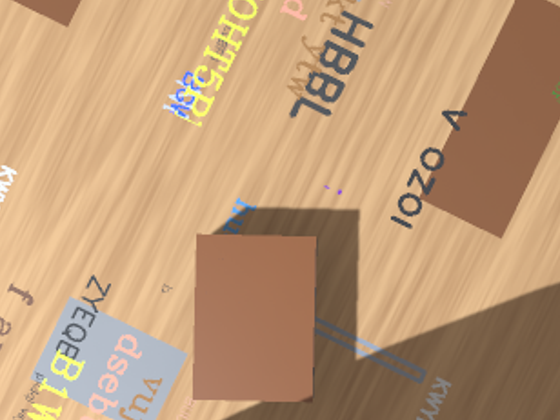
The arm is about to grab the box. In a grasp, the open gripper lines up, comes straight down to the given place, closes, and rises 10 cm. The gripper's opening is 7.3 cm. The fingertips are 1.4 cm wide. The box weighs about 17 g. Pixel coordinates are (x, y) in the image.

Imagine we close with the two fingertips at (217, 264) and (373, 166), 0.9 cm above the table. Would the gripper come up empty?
Yes
